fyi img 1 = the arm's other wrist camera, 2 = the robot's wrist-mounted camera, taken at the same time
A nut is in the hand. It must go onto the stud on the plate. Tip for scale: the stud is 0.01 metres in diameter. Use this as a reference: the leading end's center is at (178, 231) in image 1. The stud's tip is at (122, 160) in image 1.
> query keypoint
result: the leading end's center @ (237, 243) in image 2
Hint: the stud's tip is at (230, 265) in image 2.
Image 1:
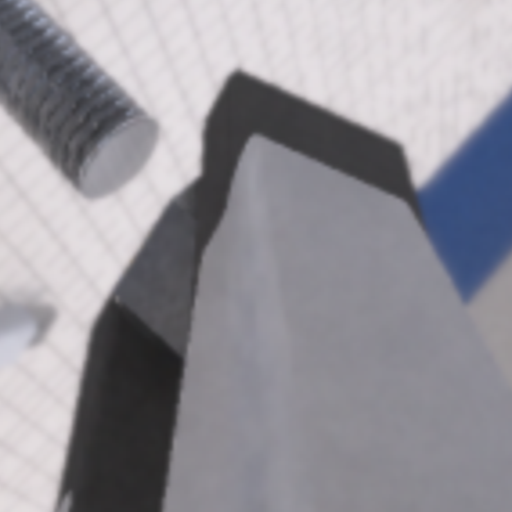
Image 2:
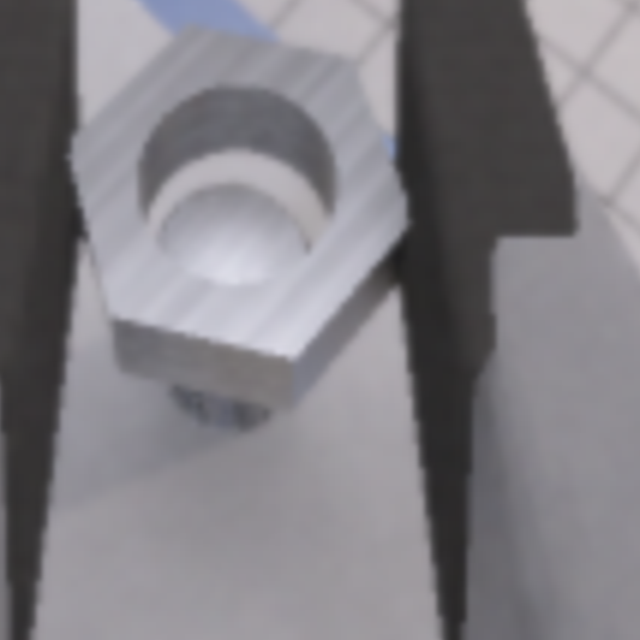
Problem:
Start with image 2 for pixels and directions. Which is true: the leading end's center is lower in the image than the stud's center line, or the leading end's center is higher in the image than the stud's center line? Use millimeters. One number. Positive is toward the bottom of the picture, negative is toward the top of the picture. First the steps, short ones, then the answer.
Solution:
Leading end at (237, 243), stud at (230, 265)
Gap along the axis ≈ 9.0 mm
Pushed straight on, it lands at (236, 277)
Its miss has a component of 11.2 px toward the bottom of the picture
Scale that way ≈ 17.95 px/mm
Offset = 11.2 / 17.95 = 0.6 mm
Final answer: 0.6
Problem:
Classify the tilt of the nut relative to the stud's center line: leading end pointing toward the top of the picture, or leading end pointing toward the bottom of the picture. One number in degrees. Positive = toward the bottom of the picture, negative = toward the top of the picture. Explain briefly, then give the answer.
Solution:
Leading end at (237, 243)
10 mm back along its center line: (237, 168)
If it were straight, that would be at (238, 200)
The difference has a component of 32.6 px toward the top of the picture
At about 20.33 px/mm, that's 32.6 / 20.33 = 1.6 mm
Its rear end leans asin(1.6 / 10) = 9° that way, so its leading end points toward the bottom of the picture
Final answer: 9
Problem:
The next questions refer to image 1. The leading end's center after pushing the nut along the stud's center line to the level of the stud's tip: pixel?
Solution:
(116, 164)
